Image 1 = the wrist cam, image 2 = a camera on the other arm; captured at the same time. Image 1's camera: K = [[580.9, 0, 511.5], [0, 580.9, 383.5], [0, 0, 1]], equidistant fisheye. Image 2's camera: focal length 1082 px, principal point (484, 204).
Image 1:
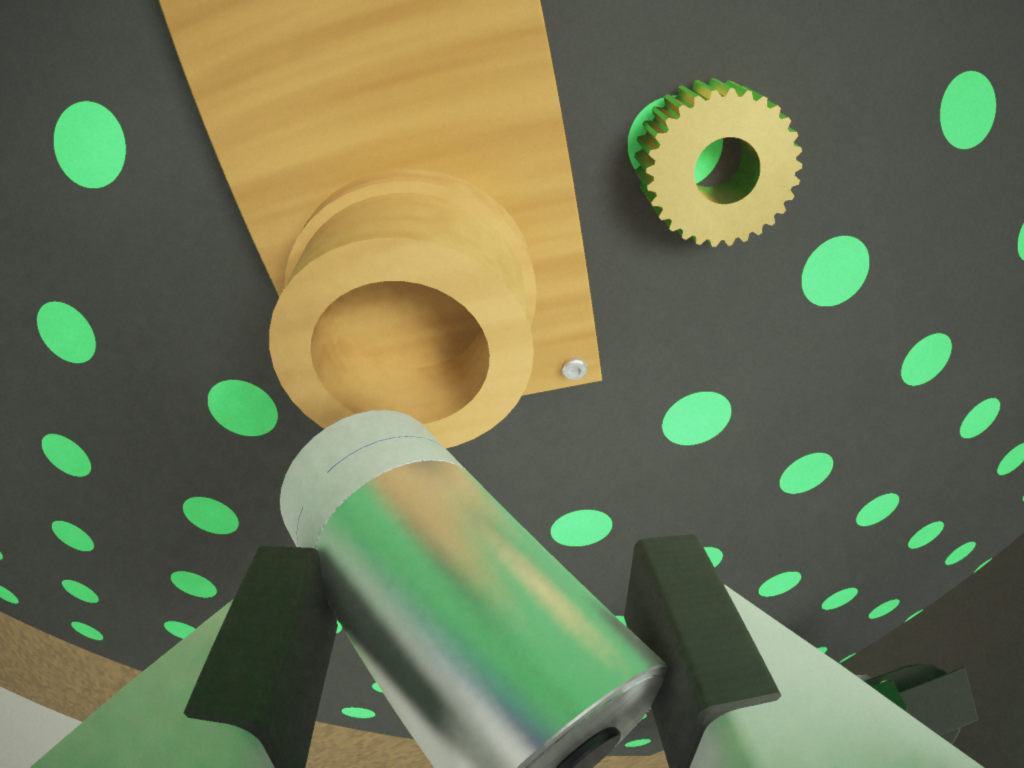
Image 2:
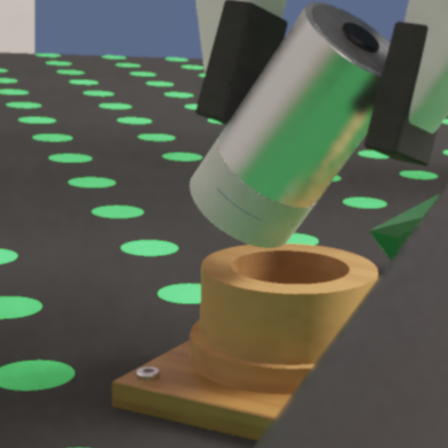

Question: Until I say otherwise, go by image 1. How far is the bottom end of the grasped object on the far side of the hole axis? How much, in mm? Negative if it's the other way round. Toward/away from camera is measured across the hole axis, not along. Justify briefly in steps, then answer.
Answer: Image 1: tip at (360, 484), hole at (399, 359)
Image 2: tip at (240, 209), hole at (290, 266)
Let g be the gap along the axis, d the offset away from image 1's camera, and s the offset to the right in image 1
s ≈ -2.8 mm
In image 1 it looks 19.2 mm out along the axis: 0.62 g + 0.79 d + 0.02 s = 19.2
In image 2 it looks 12.7 mm out along the axis: 0.96 g - 0.17 d - 0.23 s = 12.7
Solving: g = 14.8 mm, d = 12.7 mm
So: 12.7
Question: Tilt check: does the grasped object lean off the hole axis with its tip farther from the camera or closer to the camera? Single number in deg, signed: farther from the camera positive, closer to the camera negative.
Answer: 14
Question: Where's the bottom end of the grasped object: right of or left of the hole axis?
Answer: left
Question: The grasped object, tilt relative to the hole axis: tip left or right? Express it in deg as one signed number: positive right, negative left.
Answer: -31
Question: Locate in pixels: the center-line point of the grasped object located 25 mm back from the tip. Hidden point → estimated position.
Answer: (448, 600)
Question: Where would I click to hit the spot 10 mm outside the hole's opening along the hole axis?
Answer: (392, 403)
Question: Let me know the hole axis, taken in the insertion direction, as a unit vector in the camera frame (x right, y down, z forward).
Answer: [-0.06, -0.64, 0.77]
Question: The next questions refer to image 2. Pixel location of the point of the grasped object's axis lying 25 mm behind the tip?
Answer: (297, 127)
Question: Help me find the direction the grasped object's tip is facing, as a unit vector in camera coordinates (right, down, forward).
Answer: [-0.59, 0.72, 0.37]
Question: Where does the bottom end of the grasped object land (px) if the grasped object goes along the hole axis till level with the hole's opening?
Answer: (238, 271)
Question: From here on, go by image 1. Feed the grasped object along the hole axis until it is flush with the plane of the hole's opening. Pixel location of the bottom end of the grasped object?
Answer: (372, 416)
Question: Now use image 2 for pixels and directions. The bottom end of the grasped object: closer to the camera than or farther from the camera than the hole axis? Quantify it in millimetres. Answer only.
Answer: 5.1 mm closer
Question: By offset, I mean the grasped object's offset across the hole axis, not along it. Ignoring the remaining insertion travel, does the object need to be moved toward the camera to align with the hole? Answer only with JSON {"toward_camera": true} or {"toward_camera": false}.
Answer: {"toward_camera": false}
